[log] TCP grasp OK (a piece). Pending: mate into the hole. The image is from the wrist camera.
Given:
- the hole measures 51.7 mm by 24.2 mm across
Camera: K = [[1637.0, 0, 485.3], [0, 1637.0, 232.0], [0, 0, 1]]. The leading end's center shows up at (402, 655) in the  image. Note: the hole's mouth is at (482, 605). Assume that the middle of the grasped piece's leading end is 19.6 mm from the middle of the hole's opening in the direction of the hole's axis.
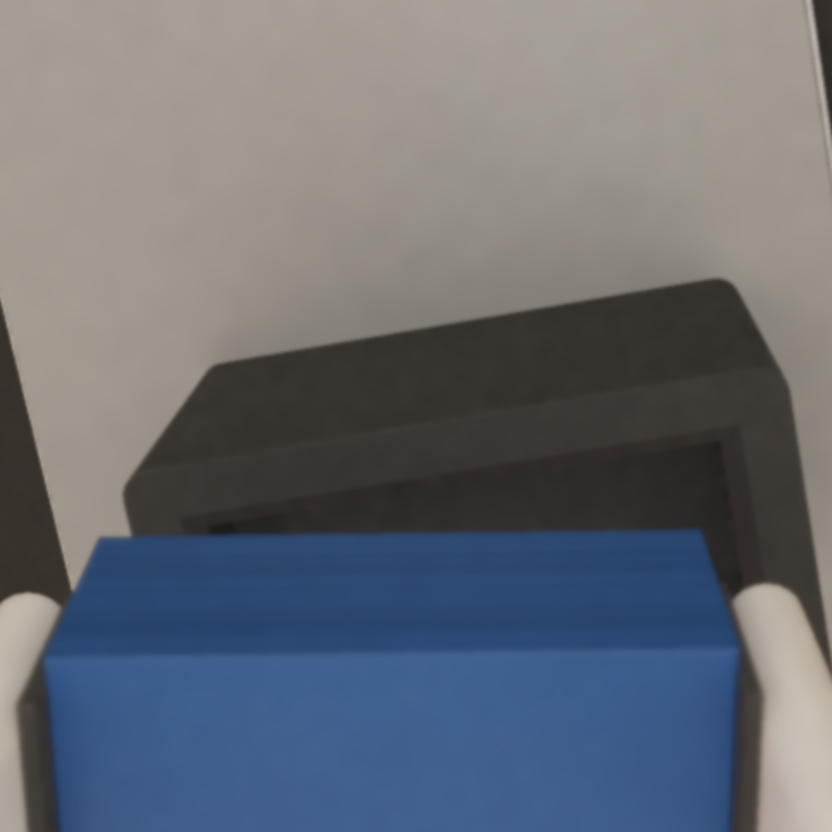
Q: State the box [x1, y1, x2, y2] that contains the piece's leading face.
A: [99, 528, 699, 778]

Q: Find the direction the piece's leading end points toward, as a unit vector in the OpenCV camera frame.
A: [-0.02, -0.27, 0.96]

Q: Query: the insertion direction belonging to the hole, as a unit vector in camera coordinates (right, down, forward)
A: [0.03, -0.19, 0.98]

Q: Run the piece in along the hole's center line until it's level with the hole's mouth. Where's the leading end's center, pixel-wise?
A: (418, 567)

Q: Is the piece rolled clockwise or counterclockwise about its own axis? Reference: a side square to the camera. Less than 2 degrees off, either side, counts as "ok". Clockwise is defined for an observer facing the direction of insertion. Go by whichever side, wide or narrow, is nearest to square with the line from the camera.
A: Counterclockwise

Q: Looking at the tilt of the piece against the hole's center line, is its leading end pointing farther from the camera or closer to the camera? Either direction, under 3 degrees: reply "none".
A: Closer

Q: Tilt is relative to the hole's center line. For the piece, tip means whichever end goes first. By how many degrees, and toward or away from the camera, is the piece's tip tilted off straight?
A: 4 degrees, toward the camera.

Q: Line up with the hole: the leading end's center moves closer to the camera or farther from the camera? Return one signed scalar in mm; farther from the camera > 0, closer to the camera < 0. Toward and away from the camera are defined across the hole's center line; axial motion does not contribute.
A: 3.1

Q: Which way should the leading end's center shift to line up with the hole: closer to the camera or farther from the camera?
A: Farther

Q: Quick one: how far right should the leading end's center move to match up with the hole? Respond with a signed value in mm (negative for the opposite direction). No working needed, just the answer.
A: 6.8

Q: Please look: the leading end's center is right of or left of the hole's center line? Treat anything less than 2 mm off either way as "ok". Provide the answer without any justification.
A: Left

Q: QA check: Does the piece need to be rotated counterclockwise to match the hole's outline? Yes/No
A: Yes

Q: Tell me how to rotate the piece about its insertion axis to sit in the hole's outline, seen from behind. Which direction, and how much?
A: Counterclockwise, 10 degrees
